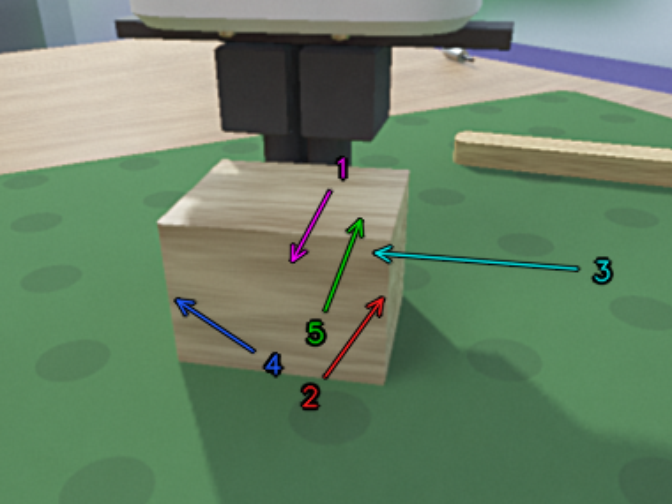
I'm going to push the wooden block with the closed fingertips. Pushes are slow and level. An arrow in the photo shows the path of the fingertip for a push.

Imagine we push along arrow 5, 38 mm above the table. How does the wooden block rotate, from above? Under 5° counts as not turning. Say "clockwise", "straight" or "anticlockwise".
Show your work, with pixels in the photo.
The push goes from (325, 310) to (360, 220).
In the photo, it goes mostly up.
The center of mass is at (296, 263). Projected to the push's height, it's at (294, 214).
The push's line passes right of the center of mass.
Pushing up, right of the center of mass, turns it counterclockwise.
Answer: anticlockwise
